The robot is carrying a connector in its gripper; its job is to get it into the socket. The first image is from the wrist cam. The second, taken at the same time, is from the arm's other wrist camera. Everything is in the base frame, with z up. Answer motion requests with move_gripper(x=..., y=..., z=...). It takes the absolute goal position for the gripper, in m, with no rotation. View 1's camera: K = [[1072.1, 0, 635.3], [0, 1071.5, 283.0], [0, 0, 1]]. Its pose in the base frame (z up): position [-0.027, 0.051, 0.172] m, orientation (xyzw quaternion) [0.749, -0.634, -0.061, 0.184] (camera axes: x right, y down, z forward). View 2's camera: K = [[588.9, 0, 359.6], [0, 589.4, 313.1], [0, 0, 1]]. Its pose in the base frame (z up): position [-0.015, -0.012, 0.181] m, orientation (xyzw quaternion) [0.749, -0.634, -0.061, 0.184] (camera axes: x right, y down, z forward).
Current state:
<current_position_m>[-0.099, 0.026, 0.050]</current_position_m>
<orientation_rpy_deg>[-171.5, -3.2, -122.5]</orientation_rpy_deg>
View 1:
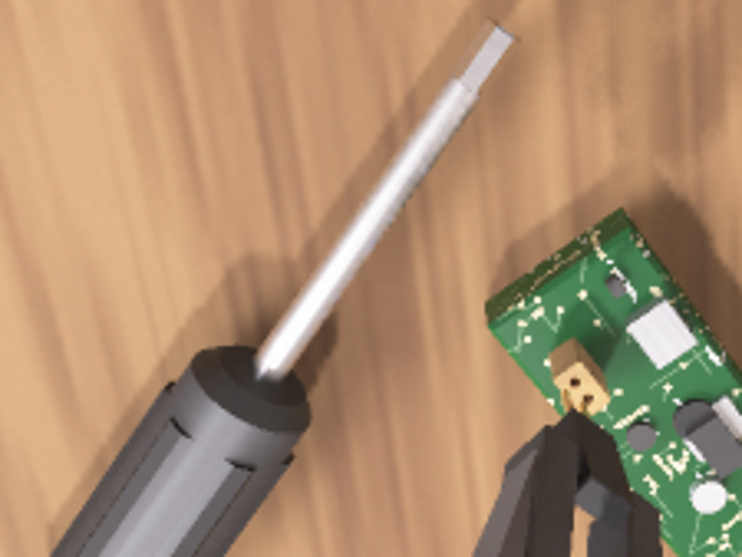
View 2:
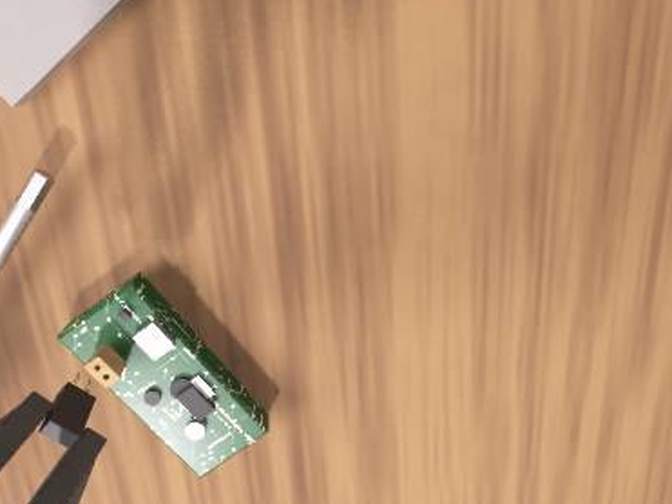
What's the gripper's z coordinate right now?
0.050 m
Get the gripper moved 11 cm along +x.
move_gripper(x=0.011, y=0.026, z=0.050)
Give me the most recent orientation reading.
[-171.5, -3.2, -122.5]
